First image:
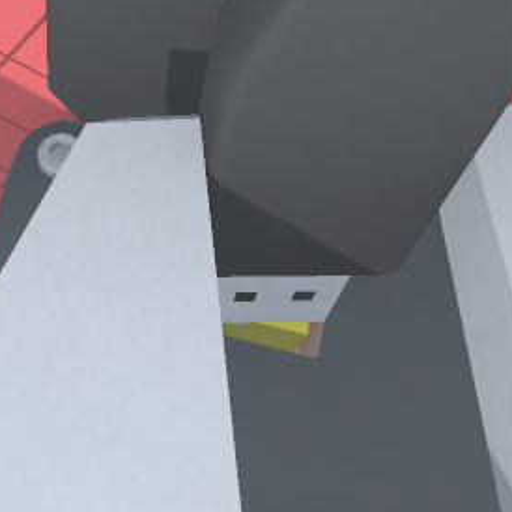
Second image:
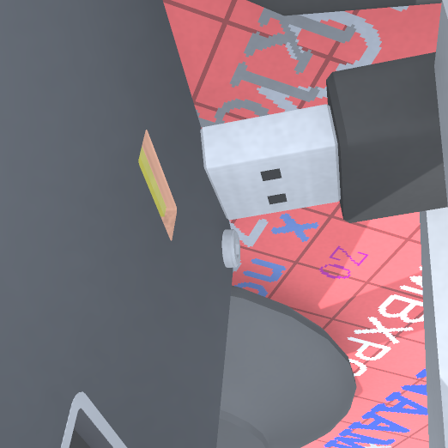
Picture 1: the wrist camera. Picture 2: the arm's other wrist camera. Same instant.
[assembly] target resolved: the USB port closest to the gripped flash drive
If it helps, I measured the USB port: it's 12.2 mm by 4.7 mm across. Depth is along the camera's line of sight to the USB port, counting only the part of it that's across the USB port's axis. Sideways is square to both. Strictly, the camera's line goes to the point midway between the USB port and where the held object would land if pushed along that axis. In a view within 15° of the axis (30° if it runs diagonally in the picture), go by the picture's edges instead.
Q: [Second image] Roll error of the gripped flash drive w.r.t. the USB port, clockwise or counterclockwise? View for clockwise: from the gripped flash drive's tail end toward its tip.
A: counterclockwise

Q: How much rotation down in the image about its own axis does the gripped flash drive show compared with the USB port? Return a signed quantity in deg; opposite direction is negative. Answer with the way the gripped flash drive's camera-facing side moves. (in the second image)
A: 16.7
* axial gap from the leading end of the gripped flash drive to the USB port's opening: 6 mm

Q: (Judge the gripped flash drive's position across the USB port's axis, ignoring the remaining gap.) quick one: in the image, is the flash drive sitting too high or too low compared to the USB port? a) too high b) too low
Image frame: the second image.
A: a

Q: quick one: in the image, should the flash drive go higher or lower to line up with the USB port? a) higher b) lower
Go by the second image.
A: b
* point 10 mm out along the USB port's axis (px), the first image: [279, 289]
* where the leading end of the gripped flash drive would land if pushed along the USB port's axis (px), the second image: [155, 181]
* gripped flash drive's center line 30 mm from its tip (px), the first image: [340, 104]
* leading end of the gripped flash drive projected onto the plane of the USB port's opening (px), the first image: [249, 322]
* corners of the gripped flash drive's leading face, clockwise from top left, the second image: [199, 126], [222, 183], [227, 221], [203, 168]

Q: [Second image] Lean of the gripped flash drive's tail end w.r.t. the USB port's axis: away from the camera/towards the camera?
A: away

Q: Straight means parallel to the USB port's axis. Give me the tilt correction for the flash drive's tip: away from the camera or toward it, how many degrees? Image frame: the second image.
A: Away from the camera, 5.3°
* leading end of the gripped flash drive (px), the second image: [214, 177]

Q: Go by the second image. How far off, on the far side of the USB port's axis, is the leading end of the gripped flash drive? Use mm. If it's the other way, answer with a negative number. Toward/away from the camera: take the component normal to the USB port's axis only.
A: -1
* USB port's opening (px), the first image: [261, 322]
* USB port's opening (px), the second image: [159, 187]
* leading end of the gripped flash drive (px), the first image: [259, 303]
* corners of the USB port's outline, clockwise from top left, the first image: [209, 288], [324, 317], [317, 358], [199, 328]

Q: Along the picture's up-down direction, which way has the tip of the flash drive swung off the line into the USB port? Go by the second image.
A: Downward

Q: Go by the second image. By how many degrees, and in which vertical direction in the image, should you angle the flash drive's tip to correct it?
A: 5.6° up
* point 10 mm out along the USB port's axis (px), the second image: [255, 180]

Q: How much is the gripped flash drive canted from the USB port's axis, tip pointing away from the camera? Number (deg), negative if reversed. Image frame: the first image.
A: -7.4

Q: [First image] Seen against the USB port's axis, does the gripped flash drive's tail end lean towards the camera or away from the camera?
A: away
